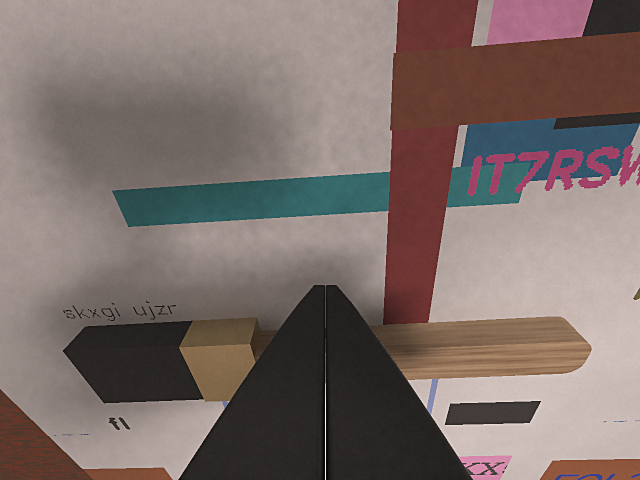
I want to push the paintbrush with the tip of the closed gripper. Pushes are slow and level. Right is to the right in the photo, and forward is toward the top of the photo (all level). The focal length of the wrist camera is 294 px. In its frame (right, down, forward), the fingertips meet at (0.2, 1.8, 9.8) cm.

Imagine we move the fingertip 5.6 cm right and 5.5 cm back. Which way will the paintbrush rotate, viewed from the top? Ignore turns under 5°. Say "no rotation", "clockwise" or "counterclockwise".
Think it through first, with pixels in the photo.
The push goes from (325, 293) to (455, 394).
In the photo, it goes mostly right.
The center of mass is at (289, 357). Projected to the push's height, it's at (288, 361).
The push's line passes above the center of mass.
Pushing right, above the center of mass, turns it clockwise.
Answer: clockwise

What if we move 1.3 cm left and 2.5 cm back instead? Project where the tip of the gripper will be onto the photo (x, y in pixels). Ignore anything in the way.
(290, 344)
